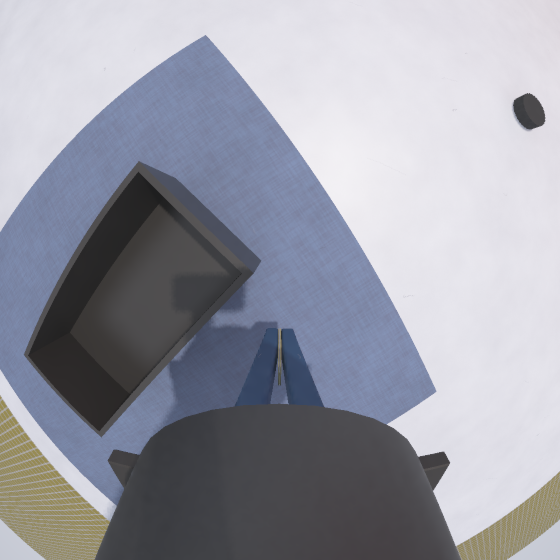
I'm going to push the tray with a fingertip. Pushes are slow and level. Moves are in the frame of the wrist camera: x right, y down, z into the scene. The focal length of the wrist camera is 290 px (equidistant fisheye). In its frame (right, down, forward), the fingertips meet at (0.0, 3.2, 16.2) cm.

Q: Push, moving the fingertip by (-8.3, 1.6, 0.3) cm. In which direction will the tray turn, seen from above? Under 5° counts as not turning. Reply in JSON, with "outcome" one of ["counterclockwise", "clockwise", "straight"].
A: {"outcome": "clockwise"}

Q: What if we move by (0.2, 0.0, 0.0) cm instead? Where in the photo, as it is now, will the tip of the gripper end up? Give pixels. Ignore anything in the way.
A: (283, 336)

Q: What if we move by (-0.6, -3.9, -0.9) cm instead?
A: (268, 266)

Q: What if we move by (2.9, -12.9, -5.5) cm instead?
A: (342, 69)

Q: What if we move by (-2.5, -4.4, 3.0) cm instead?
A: (242, 262)

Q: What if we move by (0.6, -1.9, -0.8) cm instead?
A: (291, 303)

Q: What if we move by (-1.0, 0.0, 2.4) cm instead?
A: (263, 329)
